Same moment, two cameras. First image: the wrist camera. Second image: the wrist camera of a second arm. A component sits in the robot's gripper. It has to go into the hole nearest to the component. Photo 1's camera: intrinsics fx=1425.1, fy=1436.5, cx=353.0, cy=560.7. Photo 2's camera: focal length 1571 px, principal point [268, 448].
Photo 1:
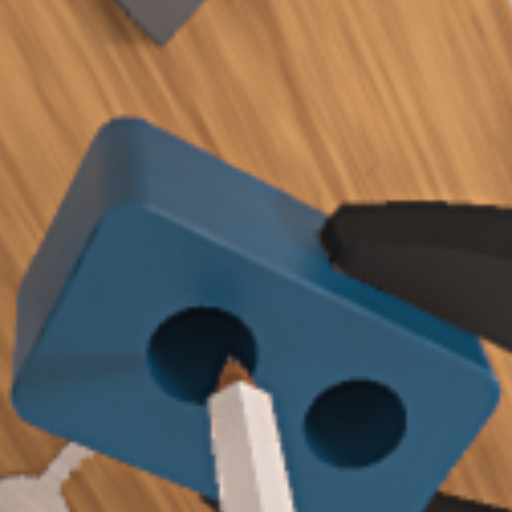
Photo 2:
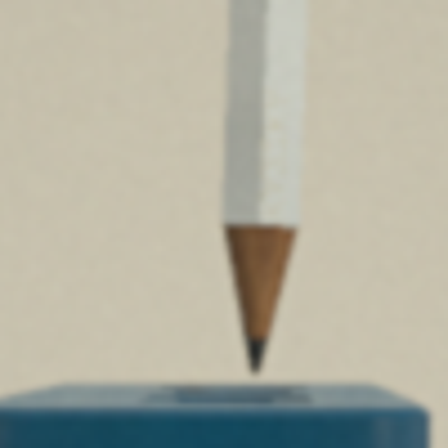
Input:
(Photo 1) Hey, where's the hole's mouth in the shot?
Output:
[202, 356]
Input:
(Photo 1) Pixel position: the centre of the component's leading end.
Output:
[230, 358]
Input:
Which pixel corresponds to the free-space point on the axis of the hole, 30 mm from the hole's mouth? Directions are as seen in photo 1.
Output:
[216, 460]
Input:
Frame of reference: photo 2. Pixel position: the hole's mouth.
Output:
[234, 389]
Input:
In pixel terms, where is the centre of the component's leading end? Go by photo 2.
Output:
[255, 374]
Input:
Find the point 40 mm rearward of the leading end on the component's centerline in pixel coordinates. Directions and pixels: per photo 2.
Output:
[267, 27]
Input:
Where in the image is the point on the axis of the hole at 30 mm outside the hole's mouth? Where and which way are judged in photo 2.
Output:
[233, 134]
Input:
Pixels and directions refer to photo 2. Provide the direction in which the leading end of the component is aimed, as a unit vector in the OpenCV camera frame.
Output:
[-0.04, 1.00, 0.05]
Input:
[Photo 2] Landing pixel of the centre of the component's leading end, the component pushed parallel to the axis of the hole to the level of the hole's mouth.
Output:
[255, 390]
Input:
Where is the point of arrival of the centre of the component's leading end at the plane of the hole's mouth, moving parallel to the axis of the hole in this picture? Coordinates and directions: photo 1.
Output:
[229, 352]
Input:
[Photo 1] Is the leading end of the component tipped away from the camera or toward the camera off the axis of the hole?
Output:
Away
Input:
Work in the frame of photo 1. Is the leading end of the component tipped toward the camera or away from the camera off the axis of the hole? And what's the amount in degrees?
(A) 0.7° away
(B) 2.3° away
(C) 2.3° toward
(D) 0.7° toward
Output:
B
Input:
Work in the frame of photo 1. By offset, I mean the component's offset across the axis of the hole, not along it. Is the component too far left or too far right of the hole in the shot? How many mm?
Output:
Right, 4 mm
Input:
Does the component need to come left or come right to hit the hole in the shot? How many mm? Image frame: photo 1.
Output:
Left, 4 mm
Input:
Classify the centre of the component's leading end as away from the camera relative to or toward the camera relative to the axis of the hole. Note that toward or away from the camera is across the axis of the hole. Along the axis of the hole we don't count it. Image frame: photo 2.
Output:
Toward
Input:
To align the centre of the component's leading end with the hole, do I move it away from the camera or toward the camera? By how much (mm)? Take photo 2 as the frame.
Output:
Away, 4 mm
